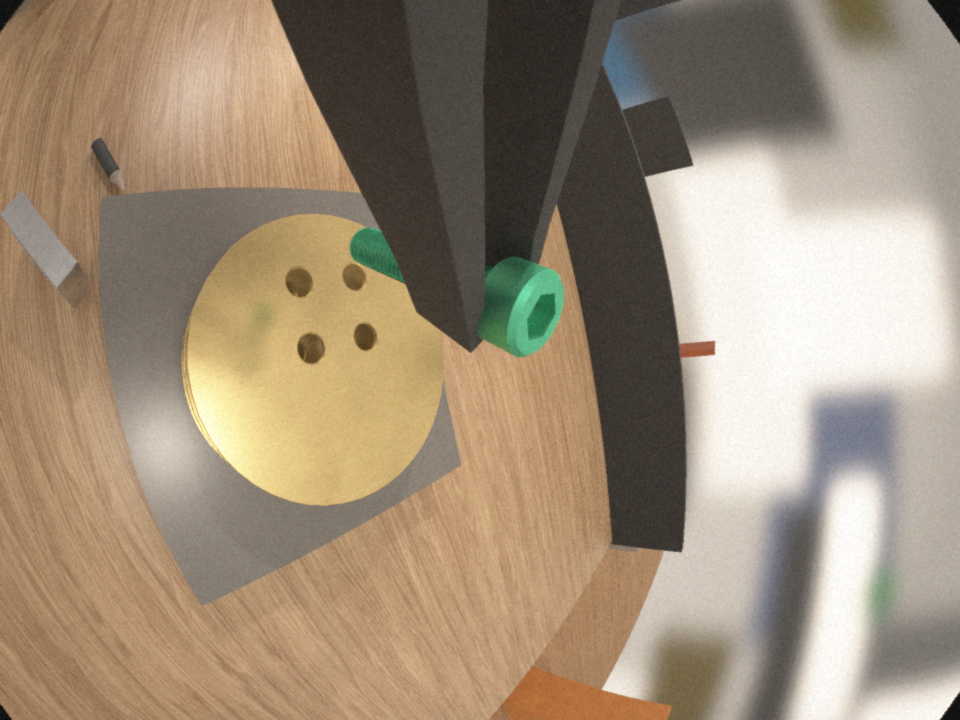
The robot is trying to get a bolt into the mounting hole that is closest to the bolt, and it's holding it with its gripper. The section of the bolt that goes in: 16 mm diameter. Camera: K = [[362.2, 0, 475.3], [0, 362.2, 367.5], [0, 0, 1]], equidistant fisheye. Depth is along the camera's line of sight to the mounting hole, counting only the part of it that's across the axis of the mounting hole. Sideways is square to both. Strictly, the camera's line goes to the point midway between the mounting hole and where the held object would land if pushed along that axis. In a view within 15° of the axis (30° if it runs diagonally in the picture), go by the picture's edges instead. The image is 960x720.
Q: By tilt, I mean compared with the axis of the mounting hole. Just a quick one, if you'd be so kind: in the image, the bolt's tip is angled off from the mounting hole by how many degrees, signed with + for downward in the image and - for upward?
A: -25°
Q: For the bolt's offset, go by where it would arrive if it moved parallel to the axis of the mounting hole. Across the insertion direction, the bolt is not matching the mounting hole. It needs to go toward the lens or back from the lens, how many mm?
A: Back from the lens, 2.0 mm.
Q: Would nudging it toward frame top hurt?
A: No
